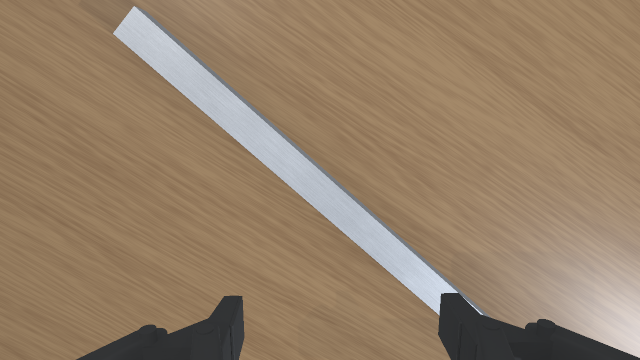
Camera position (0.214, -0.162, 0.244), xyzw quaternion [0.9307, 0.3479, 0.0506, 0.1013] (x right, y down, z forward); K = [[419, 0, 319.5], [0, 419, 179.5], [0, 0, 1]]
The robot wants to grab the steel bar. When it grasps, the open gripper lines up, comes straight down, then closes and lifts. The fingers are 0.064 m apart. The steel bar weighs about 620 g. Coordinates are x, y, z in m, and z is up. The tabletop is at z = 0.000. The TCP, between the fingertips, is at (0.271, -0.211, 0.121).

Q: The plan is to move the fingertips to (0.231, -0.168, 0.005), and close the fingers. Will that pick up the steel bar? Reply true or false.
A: false

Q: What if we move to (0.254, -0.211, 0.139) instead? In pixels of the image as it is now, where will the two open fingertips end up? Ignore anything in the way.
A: (187, 318) and (418, 315)

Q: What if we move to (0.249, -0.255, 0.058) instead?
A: (170, 282) and (304, 280)
